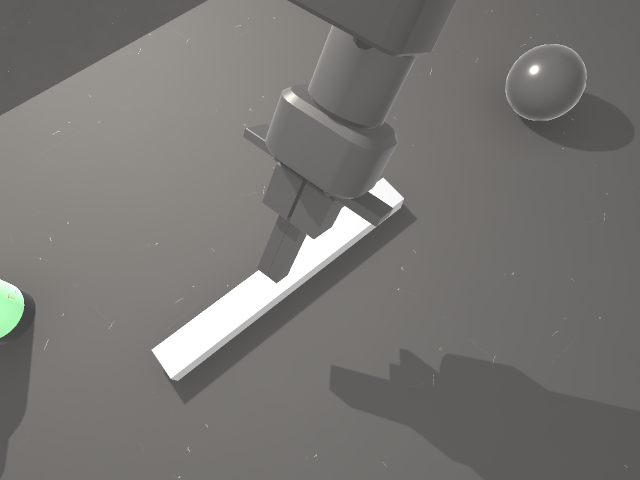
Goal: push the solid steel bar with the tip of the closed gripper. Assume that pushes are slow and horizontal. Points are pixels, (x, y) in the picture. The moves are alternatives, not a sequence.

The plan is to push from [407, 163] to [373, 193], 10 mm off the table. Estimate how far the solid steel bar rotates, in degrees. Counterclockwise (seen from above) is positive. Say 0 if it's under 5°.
0

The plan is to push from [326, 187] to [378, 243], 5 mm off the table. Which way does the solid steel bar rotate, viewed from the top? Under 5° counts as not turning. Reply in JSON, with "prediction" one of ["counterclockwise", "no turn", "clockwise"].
{"prediction": "clockwise"}

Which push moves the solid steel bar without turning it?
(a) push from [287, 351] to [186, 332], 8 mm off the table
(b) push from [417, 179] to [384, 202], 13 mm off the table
(b)

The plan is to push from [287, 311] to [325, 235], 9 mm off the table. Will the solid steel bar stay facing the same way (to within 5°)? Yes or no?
No

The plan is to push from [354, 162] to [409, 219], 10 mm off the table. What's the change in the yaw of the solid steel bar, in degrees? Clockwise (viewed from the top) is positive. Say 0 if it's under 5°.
18

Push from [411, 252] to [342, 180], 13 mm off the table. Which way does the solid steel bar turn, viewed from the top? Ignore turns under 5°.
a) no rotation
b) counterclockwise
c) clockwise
b

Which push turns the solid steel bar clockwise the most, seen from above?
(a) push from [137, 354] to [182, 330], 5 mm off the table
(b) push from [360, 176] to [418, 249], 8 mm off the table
(b)

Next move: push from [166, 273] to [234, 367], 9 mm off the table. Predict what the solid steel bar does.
It slides, and turns counterclockwise by about 25° (seen from above).

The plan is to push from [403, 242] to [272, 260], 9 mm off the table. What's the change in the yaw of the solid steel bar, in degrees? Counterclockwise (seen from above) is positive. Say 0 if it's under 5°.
18

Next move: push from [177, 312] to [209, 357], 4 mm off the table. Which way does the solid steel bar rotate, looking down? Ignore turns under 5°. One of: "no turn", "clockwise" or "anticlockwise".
anticlockwise

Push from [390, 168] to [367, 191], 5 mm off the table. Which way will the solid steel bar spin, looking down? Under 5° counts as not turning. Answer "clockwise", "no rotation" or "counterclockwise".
no rotation
